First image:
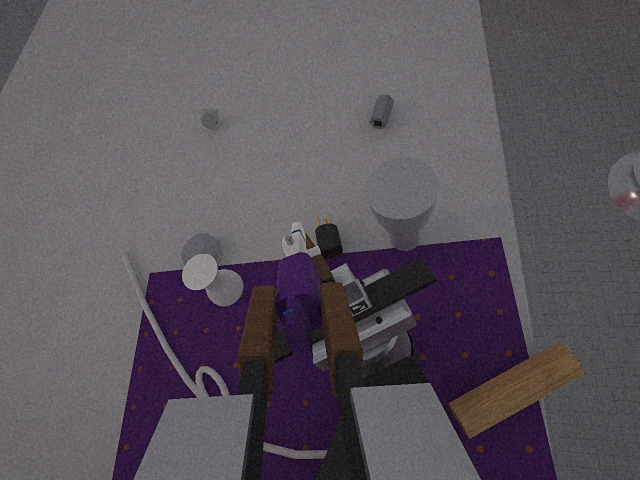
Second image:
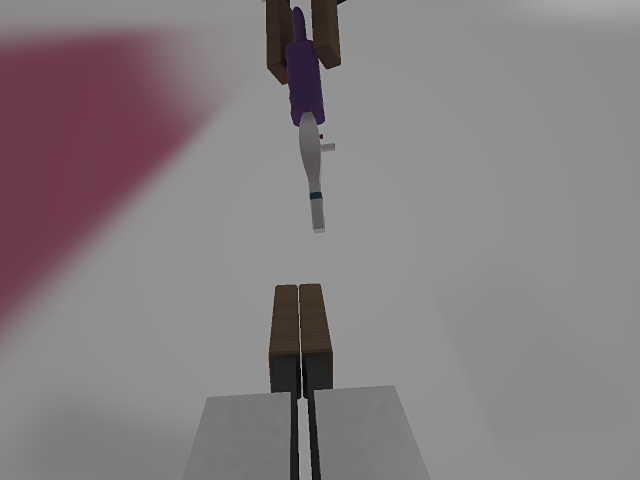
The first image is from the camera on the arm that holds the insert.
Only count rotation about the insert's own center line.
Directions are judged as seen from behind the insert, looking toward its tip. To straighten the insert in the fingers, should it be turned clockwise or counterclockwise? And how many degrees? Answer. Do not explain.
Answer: Clockwise, 20°
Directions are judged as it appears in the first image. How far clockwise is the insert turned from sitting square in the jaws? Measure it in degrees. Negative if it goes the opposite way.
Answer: -20
